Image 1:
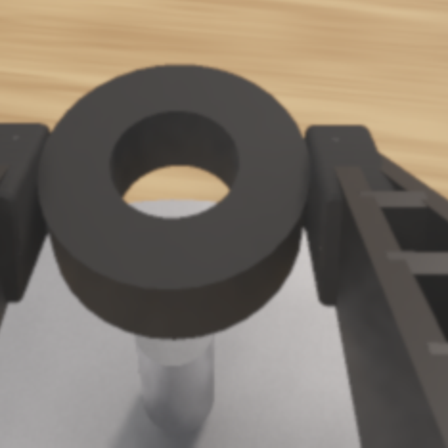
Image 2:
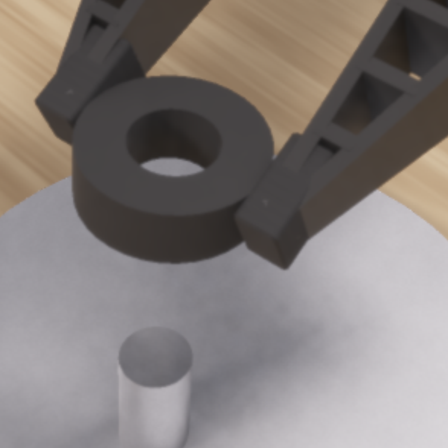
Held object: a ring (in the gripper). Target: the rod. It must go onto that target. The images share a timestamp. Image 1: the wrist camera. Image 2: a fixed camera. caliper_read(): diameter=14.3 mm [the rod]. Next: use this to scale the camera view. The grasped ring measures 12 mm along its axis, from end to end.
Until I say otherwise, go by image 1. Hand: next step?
Swing the ring's top 3° to the far side, pivoting on its lower end. Move the ring 1.7 mm left and 6.6 mm to the far side. Then push it straight on.

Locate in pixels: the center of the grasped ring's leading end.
(177, 215)

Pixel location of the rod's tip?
(173, 325)

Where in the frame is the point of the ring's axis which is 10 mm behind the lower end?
(175, 171)

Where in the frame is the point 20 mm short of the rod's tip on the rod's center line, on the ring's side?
(169, 260)

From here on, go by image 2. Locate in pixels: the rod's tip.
(155, 356)

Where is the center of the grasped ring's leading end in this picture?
(170, 191)

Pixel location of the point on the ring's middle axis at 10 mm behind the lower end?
(173, 150)

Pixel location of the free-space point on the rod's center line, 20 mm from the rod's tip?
(157, 293)

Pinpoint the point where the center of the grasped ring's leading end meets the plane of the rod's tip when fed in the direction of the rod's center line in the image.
(166, 329)

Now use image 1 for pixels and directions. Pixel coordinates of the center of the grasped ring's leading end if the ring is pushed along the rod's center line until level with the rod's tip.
(185, 361)
